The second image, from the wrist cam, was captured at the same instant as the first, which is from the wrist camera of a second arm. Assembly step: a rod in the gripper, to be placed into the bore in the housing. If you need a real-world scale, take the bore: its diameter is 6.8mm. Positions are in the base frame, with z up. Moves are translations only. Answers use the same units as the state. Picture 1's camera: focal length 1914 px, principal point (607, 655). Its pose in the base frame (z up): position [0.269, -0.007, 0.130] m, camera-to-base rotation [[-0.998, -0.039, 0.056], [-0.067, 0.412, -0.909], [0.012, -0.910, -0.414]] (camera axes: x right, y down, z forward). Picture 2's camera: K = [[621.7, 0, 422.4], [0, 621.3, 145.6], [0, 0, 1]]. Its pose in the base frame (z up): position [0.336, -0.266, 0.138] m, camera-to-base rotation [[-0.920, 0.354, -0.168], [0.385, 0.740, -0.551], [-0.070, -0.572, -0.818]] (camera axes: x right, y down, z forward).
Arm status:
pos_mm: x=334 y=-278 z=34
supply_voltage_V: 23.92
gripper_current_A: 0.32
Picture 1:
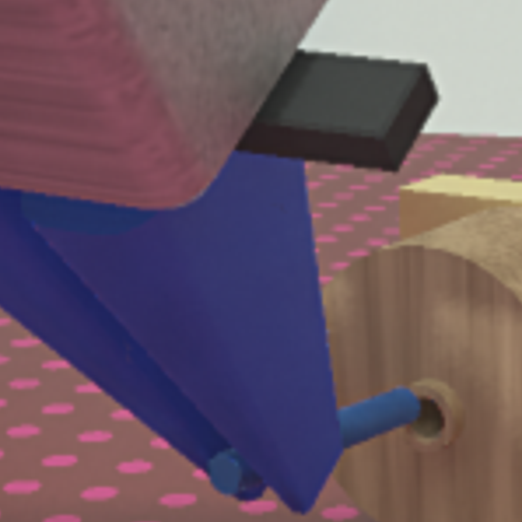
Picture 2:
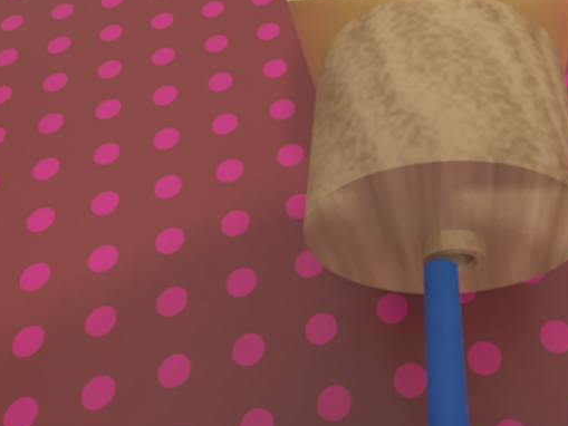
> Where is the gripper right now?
x=334 y=-278 z=34
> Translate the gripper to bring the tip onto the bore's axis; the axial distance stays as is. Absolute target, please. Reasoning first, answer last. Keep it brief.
Now at x=334 y=-278 z=34
Move by x=-2 y=1 z=-2
x: 334 - 2 = 332
y: -278 + 1 = -277
z: 34 - 2 = 32
So: x=332 y=-277 z=32
